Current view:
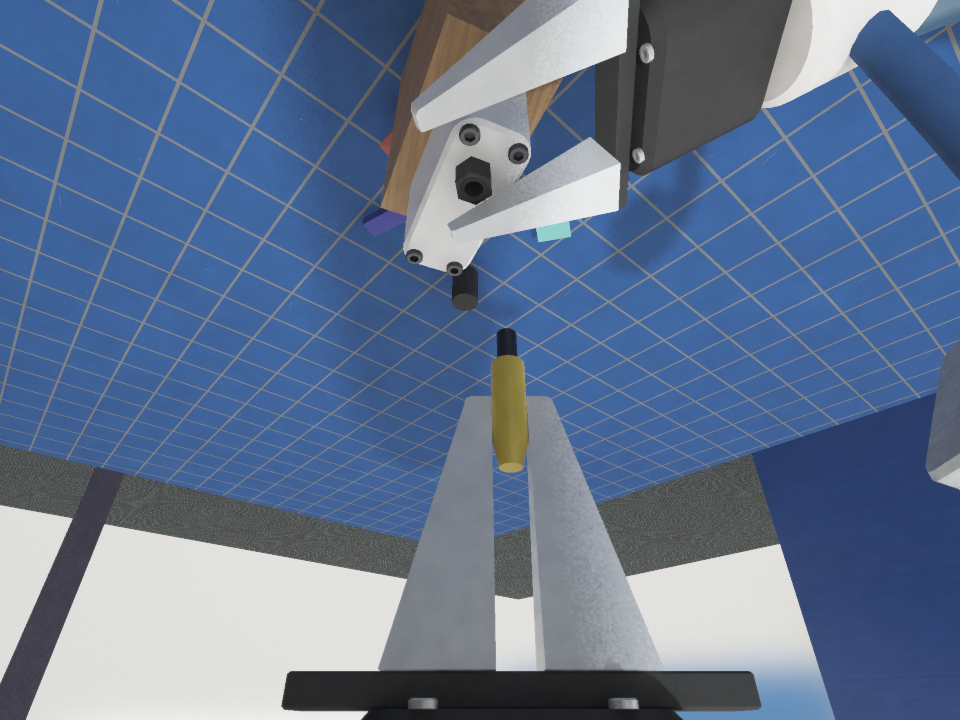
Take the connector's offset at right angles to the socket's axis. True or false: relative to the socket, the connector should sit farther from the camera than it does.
False

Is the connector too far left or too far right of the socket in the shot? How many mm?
Right, 9.4 mm

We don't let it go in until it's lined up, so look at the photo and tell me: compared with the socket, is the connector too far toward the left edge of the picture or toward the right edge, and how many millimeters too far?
Toward the right edge, 9.4 mm

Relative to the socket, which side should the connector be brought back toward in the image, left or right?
Left
